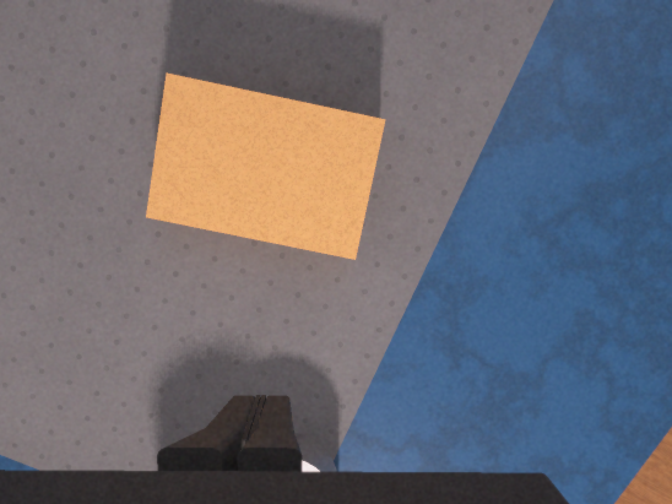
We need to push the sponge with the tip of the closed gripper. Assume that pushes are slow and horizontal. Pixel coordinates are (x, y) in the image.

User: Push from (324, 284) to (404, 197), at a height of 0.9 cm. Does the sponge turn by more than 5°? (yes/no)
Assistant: yes
